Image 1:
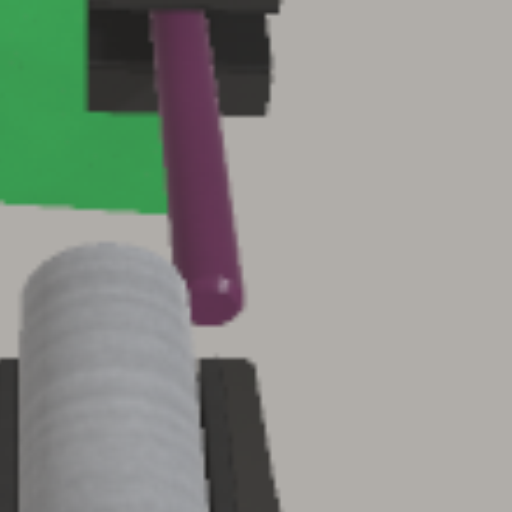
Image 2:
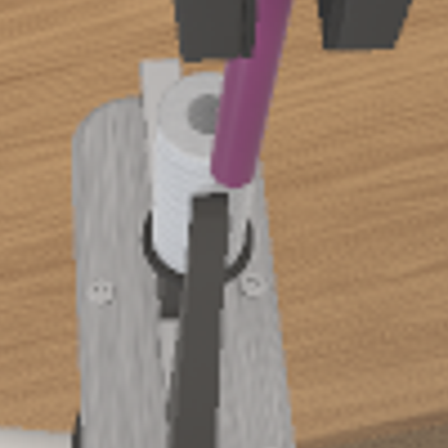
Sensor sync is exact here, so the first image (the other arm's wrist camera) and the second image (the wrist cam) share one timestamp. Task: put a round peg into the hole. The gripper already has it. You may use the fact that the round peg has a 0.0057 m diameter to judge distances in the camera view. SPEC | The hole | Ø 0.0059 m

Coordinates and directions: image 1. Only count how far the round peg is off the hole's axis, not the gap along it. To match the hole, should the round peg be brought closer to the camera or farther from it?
Closer
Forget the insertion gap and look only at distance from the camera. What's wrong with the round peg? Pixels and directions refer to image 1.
Too far from the camera.
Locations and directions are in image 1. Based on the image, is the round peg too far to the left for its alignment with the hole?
No
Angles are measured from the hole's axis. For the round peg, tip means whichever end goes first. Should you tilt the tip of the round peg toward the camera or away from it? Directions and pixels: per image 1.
away
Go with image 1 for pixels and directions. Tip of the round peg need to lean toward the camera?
No
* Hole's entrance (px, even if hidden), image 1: (104, 300)
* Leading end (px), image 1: (211, 308)
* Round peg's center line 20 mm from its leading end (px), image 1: (194, 154)
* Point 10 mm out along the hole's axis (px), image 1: (100, 215)
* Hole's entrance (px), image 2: (209, 114)
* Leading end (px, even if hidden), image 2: (232, 170)
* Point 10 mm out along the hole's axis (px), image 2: (214, 70)
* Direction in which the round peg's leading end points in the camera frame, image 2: [0.03, 0.49, 0.87]
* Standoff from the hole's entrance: 0.9 mm
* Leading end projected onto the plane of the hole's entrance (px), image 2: (231, 174)
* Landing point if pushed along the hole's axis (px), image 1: (212, 316)
